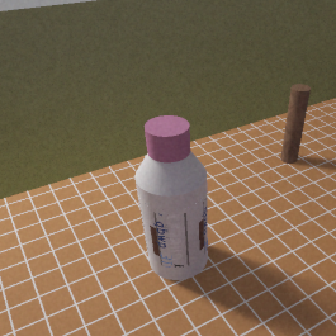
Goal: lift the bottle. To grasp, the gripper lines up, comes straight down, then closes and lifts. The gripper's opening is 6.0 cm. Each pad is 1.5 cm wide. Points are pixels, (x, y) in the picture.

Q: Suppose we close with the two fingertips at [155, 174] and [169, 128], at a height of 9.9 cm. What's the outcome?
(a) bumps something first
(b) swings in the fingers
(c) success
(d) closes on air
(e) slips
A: c
